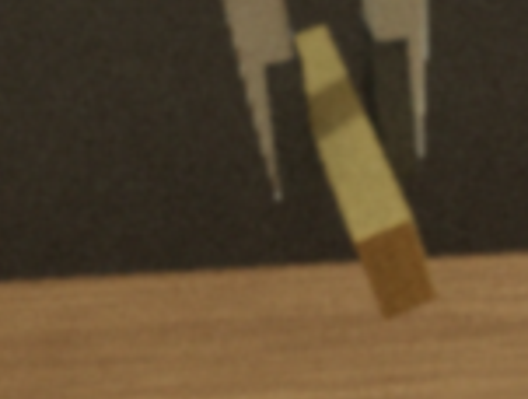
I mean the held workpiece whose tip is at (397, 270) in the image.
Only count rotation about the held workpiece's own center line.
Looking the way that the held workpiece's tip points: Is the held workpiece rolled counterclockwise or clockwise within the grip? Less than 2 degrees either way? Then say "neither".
Clockwise
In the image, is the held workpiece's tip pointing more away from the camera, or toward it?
Toward
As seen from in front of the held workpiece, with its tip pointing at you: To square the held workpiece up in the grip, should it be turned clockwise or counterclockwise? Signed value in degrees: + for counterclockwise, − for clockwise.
-12
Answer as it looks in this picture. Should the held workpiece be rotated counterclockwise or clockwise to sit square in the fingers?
Clockwise
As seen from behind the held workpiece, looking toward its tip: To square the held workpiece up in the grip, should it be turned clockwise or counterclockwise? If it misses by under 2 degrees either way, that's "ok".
Counterclockwise
